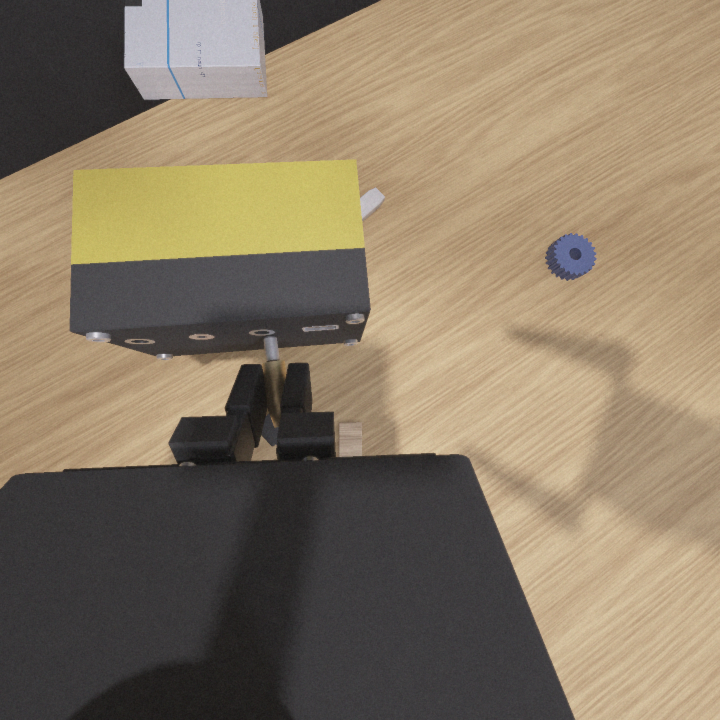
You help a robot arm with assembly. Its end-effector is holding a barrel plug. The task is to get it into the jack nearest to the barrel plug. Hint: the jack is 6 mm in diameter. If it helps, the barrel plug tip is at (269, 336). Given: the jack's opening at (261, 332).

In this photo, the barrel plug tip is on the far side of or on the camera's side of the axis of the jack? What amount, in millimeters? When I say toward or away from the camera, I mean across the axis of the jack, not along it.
Far side, 6.9 mm

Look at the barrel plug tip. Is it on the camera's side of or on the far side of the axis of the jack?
Far side

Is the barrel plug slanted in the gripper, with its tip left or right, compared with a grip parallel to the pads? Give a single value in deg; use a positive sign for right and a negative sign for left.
-7

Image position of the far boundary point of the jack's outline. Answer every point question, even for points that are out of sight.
(262, 334)

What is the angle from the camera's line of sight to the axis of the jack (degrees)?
77°

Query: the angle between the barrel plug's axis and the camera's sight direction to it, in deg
79°

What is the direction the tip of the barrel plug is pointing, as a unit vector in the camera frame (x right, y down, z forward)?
[-0.16, -0.98, 0.09]

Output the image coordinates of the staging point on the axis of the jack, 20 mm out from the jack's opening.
(264, 382)

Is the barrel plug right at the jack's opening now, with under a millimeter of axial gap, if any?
Yes

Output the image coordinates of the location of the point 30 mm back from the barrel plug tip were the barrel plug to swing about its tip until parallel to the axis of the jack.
(273, 408)

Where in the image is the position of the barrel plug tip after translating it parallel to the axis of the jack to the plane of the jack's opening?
(269, 336)
